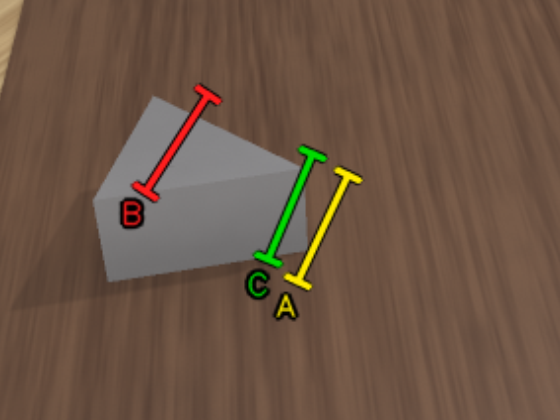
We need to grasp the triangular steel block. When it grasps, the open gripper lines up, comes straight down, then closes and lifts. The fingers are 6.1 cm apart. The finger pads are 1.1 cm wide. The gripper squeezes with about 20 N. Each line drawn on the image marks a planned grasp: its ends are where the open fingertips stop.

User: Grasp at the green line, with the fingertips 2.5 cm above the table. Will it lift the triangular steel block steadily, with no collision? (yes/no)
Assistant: no
